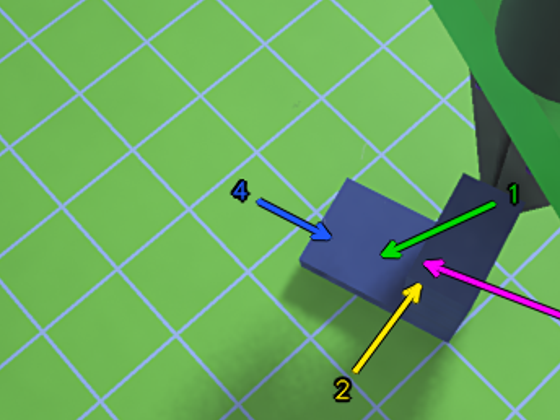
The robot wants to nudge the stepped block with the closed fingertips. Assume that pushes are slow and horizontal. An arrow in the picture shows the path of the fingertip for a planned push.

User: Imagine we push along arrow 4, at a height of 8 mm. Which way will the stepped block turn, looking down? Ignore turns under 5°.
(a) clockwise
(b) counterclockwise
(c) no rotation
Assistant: c
